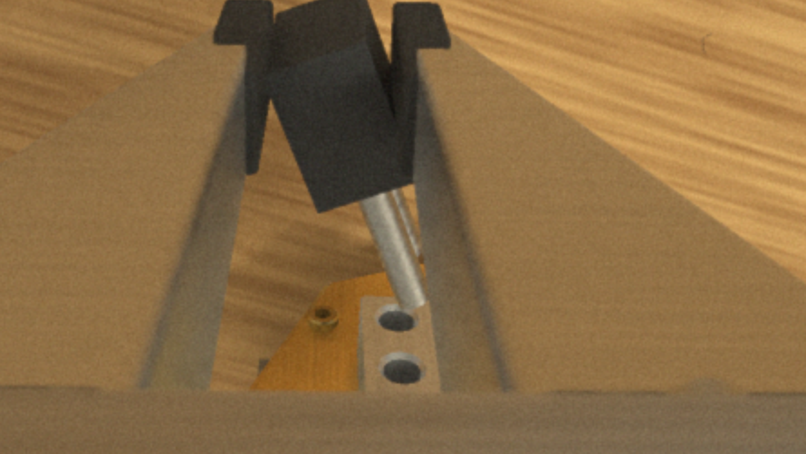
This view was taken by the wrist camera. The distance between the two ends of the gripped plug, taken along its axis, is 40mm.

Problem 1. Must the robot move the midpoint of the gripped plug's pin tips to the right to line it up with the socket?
No
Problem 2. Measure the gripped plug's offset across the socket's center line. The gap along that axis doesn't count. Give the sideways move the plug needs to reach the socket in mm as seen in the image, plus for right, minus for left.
-0.8 mm
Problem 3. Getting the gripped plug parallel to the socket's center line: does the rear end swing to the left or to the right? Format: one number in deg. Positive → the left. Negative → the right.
-23
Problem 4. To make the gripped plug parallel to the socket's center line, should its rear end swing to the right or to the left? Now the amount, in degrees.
Right, 23°
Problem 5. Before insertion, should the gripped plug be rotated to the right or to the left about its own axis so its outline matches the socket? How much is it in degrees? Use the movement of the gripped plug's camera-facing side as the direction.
Right, 1°
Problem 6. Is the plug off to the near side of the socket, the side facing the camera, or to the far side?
near
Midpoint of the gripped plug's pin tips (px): (411, 273)
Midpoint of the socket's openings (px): (399, 341)
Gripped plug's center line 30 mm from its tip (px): (340, 90)
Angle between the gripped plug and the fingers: 91°
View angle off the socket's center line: 53°
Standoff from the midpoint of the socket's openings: 0.0150 m
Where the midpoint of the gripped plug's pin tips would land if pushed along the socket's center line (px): (403, 360)
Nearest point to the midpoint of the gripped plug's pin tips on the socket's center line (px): (407, 257)
